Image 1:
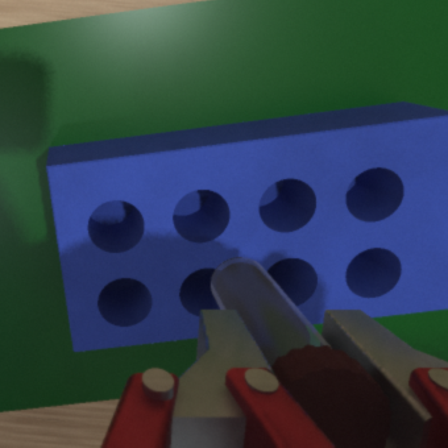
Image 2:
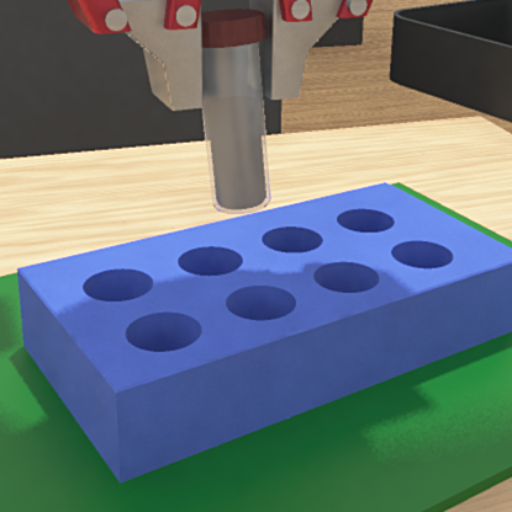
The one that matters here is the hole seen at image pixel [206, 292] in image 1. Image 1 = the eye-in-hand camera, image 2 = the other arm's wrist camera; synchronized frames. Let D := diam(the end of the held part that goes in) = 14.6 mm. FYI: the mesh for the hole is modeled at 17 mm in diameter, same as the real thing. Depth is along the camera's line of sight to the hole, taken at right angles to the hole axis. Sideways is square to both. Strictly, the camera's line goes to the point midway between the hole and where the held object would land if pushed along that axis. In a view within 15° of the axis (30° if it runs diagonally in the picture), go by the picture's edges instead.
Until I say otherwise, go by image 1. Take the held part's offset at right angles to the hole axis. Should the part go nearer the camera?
No
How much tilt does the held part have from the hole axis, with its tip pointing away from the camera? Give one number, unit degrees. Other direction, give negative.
+6
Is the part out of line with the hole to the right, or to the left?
right
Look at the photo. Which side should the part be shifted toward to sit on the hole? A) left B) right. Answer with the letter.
A
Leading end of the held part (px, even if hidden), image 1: x=238, y=282
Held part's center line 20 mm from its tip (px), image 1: x=267, y=324
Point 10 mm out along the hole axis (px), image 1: x=217, y=312
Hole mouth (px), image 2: x=261, y=302
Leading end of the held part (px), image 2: x=242, y=204
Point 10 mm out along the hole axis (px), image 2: x=261, y=265
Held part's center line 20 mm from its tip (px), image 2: x=234, y=127
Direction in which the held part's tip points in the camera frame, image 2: [0.06, 0.95, 0.32]
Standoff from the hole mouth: 19 mm
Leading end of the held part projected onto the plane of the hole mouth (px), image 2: x=241, y=273
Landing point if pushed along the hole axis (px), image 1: x=214, y=247
